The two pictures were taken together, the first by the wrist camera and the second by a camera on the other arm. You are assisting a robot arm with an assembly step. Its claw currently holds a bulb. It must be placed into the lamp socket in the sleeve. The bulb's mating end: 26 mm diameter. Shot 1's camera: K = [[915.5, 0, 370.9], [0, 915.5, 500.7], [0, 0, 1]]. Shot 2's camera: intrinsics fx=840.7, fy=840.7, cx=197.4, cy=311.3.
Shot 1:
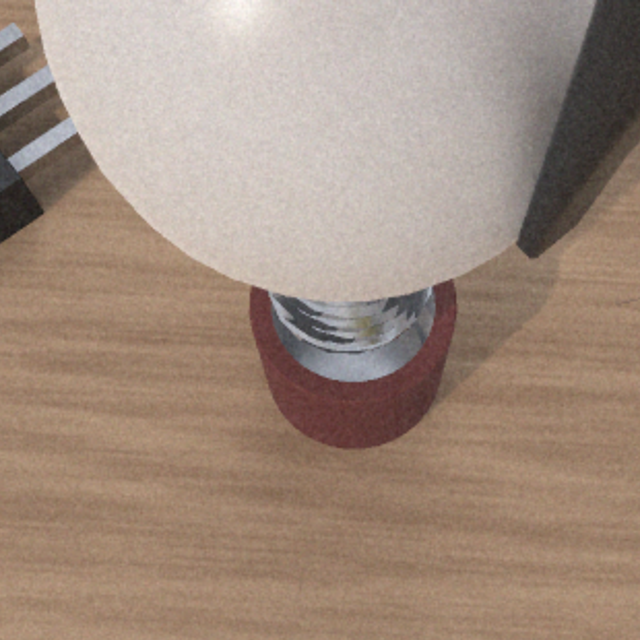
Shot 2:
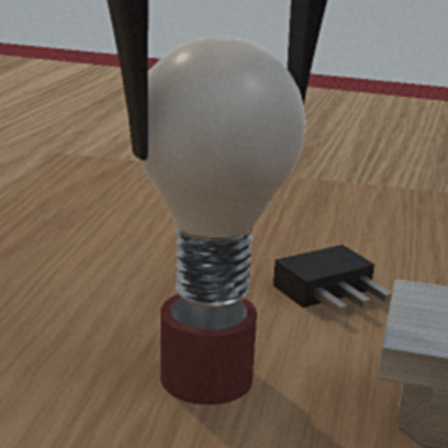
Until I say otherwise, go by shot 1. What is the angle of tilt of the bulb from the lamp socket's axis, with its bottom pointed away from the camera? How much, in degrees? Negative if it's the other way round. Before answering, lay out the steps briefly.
If it were straight, the bulb would be seen about 25° from end-on
It's seen about 25° from end-on
Its rear end leans 25 - 25 = 0°
Answer: 0
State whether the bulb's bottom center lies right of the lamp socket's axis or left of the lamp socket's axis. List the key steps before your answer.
Bottom at (348, 278), lamp socket at (353, 303)
Gap along the axis ≈ 7.3 mm
Pushed straight in, it lands at (348, 298)
Its miss has a component of 4.2 px left
Scale that way ≈ 6.15 px/mm
Offset = 4.2 / 6.15 = 0.7 mm
Answer: left
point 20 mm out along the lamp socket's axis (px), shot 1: (352, 244)
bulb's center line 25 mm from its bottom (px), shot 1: (346, 192)
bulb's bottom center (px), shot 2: (212, 291)
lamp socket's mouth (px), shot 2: (208, 310)
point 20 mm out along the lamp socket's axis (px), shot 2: (210, 258)
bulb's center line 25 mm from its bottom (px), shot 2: (214, 224)
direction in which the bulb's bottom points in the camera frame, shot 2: [-0.02, 0.88, 0.48]
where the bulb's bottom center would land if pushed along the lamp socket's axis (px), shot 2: (211, 309)
